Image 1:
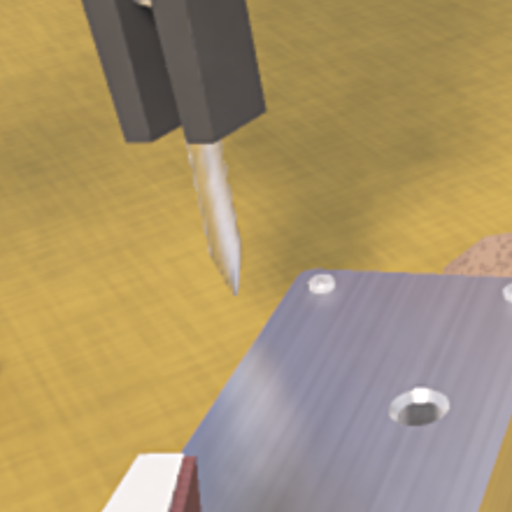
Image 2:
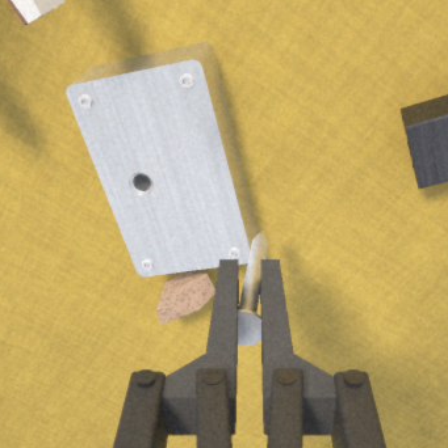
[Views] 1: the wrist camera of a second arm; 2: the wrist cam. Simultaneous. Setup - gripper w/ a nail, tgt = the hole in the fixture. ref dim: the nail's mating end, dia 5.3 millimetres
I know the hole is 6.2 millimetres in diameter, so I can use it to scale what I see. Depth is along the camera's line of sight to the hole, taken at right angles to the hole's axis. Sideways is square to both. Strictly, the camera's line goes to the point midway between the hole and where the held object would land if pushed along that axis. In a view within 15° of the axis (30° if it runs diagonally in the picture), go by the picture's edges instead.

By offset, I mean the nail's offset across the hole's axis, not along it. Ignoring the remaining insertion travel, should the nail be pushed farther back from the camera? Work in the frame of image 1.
No.

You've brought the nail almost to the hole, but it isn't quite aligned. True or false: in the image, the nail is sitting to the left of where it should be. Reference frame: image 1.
True

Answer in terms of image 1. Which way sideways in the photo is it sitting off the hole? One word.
left
